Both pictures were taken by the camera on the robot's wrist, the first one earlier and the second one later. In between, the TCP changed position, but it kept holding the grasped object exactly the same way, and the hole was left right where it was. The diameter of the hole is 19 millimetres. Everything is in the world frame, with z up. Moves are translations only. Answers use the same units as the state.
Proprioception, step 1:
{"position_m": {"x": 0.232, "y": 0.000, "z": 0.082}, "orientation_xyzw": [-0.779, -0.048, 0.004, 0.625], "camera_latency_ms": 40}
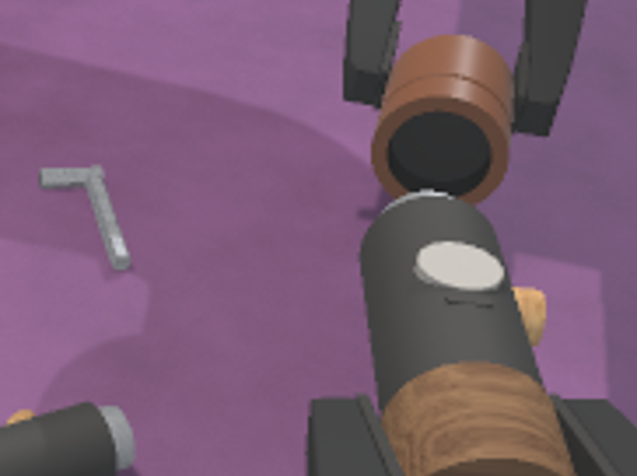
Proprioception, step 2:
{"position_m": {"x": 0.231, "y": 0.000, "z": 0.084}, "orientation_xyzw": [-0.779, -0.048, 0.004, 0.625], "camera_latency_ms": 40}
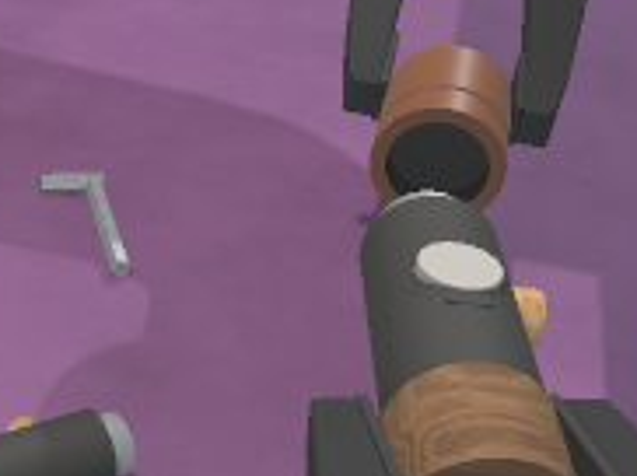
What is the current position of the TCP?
{"x": 0.231, "y": 0.000, "z": 0.084}
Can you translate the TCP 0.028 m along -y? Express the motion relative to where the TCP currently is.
{"x": 0.000, "y": -0.028, "z": 0.000}
